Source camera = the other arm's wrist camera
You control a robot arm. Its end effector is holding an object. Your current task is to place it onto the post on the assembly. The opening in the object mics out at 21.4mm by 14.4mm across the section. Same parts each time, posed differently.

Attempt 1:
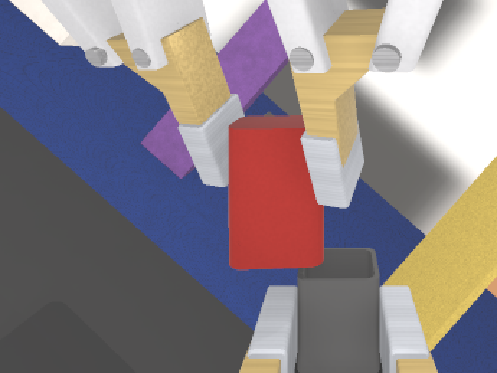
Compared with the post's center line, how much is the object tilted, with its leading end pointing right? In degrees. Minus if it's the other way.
0
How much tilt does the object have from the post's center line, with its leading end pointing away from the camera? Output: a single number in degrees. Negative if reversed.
0
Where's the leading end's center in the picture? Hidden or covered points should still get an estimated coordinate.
(279, 249)

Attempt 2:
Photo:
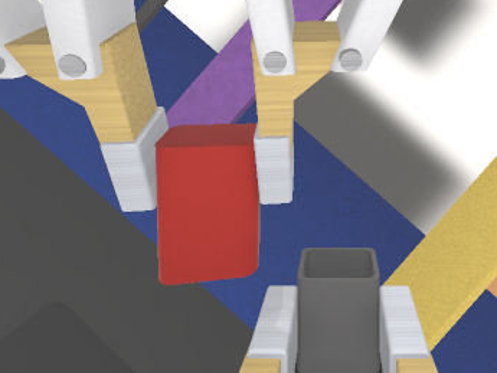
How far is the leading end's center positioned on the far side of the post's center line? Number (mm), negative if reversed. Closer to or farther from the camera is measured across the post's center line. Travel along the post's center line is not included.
6
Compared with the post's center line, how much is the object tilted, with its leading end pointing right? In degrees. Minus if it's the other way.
-1
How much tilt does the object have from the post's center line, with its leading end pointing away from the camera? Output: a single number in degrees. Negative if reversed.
6
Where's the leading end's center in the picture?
(213, 257)

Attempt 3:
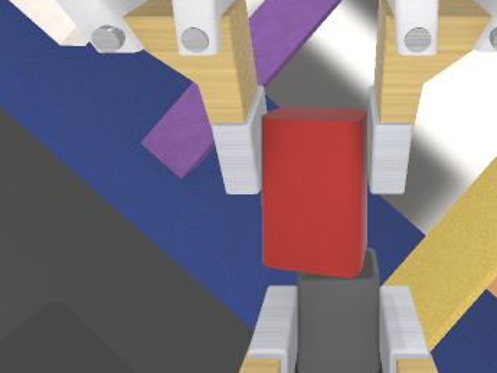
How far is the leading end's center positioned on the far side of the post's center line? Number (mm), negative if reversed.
-7
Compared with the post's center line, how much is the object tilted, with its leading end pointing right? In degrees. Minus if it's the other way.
0
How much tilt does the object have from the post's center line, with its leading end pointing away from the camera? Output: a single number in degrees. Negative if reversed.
0
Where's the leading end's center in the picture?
(316, 251)

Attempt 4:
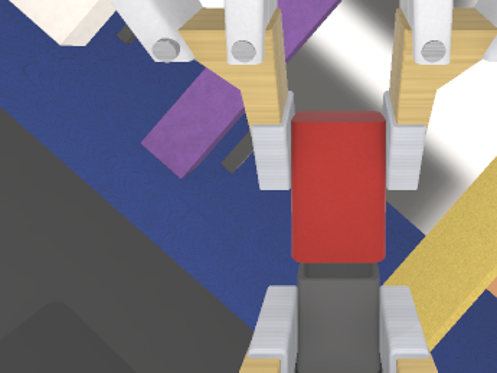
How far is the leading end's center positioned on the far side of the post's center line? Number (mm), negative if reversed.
0
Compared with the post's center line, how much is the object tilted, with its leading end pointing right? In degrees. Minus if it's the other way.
0
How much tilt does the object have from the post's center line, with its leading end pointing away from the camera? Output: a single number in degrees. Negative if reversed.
0
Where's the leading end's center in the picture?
(338, 244)
